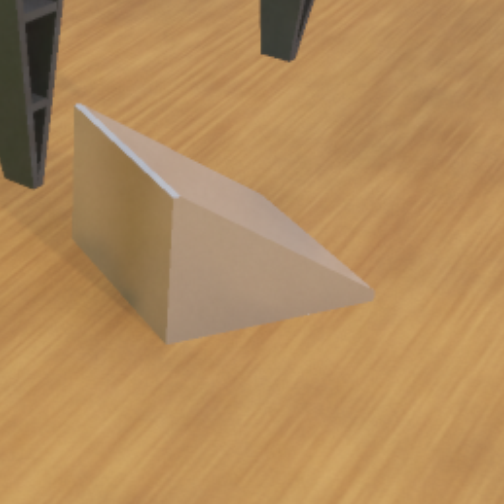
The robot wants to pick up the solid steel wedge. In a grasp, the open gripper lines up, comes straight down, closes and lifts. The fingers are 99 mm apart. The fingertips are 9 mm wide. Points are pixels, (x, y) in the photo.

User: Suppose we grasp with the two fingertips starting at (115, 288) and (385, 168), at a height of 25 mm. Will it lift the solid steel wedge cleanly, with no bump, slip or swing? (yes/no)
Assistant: no
